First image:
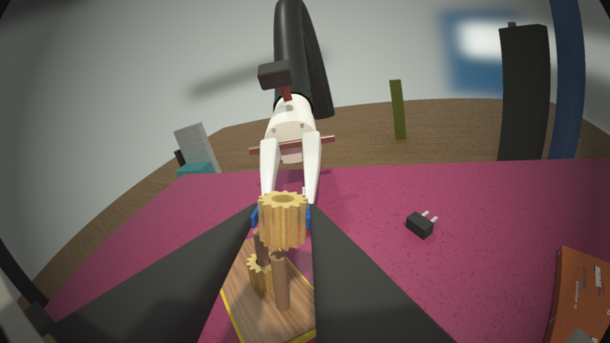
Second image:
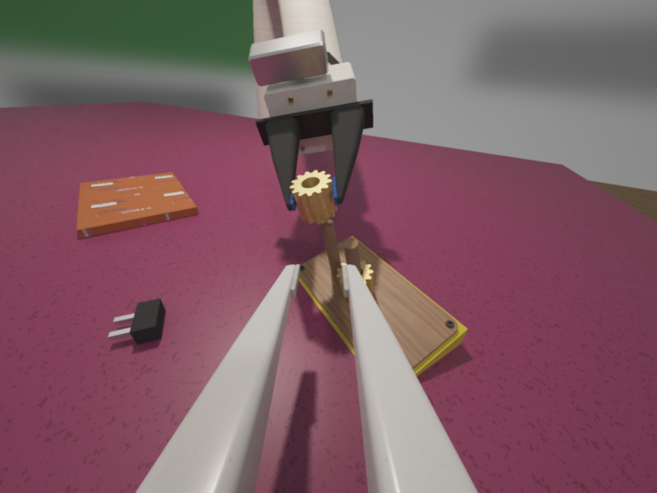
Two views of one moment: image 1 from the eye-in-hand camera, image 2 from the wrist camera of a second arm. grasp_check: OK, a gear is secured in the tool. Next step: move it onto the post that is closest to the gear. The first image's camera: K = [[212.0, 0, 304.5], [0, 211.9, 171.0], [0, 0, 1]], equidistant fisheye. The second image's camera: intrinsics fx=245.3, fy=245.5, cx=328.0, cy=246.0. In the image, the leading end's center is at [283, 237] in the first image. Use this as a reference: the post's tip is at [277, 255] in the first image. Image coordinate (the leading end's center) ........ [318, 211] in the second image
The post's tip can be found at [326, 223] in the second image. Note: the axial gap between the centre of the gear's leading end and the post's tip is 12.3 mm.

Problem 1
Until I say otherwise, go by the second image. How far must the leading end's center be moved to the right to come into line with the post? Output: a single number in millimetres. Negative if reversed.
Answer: +3.9

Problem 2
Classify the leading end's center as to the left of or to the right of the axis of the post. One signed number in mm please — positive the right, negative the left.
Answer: -3.9

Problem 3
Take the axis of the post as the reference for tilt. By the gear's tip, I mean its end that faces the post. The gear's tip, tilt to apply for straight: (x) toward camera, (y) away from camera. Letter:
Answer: x

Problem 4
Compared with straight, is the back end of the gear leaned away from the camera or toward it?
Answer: Toward the camera
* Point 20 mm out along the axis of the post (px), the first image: [275, 228]
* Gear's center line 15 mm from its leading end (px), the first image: [283, 214]
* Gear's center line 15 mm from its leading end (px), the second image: [313, 194]
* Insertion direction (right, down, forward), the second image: [0.16, 0.72, 0.67]
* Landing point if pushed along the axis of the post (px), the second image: [321, 225]
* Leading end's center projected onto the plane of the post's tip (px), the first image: [284, 254]
